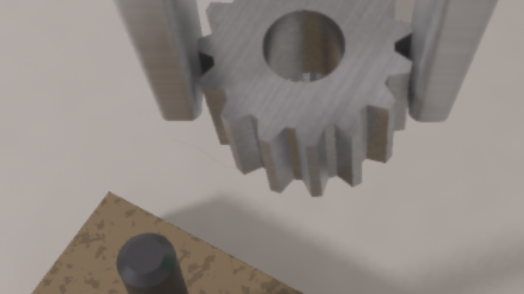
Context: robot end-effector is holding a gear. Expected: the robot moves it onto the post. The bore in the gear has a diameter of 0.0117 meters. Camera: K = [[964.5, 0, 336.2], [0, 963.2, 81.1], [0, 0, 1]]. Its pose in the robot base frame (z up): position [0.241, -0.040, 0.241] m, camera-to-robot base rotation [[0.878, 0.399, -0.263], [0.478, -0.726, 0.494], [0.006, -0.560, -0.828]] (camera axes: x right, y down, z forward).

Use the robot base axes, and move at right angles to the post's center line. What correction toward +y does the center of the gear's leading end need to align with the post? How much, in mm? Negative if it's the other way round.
-22.3
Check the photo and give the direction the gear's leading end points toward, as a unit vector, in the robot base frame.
[-0.03, 0.12, -0.99]
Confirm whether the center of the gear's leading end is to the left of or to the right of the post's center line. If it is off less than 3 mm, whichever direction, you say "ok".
Right
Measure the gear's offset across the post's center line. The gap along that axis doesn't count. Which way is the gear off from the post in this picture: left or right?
right
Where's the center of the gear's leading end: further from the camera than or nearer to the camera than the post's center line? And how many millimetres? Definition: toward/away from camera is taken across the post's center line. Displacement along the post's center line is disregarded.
0.3 mm further
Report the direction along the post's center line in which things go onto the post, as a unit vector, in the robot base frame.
[0.00, 0.00, -1.00]
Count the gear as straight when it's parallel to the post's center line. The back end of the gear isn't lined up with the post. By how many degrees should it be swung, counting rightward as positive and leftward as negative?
+3°
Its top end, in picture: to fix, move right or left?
right
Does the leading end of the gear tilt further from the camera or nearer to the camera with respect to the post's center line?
Further
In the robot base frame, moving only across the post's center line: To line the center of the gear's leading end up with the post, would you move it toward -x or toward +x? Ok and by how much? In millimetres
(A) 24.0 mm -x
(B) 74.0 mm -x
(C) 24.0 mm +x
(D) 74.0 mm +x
A
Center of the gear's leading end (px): (310, 105)
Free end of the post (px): (144, 255)
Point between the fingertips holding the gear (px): (305, 85)
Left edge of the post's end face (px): (125, 259)
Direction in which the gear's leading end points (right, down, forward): [0.02, 0.45, 0.89]
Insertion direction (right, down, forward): [-0.01, 0.56, 0.83]
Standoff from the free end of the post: 40.1 mm
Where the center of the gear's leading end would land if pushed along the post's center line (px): (313, 217)
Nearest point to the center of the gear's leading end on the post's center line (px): (103, 148)
